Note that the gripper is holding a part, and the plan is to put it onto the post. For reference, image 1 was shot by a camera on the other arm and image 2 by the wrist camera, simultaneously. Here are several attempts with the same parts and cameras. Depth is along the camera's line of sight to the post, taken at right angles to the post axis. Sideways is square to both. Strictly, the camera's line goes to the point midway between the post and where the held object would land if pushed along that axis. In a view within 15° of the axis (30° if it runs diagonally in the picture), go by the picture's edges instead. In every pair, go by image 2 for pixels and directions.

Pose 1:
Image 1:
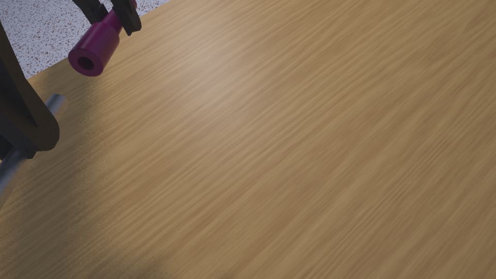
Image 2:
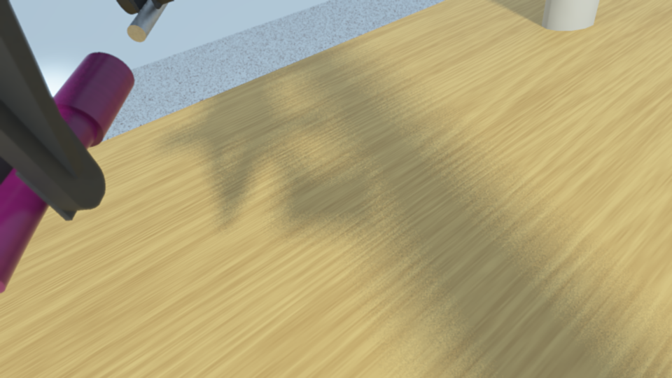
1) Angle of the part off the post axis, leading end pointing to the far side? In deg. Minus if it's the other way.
0
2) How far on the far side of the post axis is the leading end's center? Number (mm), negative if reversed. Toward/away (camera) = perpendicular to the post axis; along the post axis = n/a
0.0
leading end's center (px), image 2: (109, 73)
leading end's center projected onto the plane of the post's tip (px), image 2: (136, 33)

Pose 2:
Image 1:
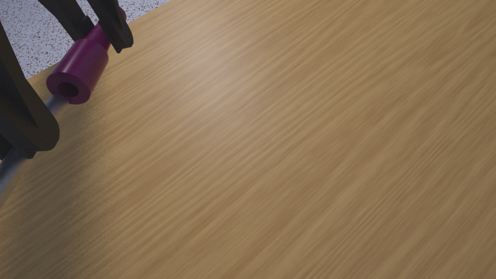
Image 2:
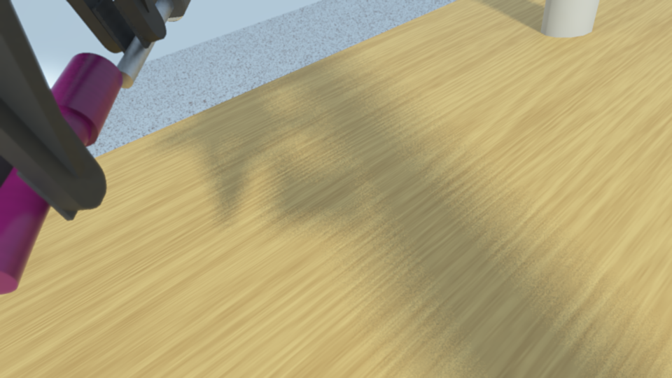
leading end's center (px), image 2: (96, 73)
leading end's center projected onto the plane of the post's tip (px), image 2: (97, 72)

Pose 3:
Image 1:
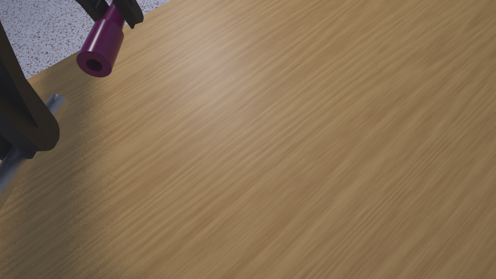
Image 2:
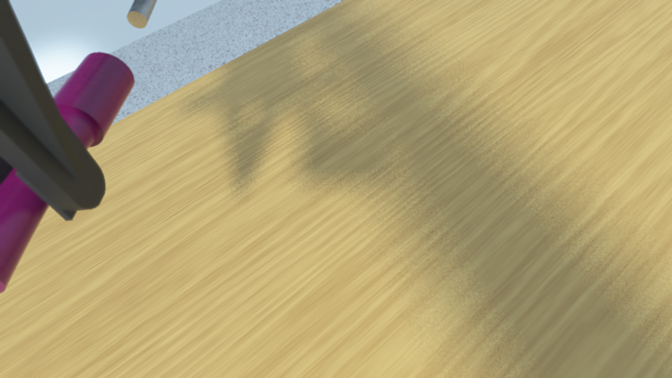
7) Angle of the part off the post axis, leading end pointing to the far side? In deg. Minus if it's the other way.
4
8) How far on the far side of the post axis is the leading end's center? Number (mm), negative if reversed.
3.1
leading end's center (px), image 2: (109, 73)
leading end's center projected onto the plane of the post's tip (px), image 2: (131, 26)
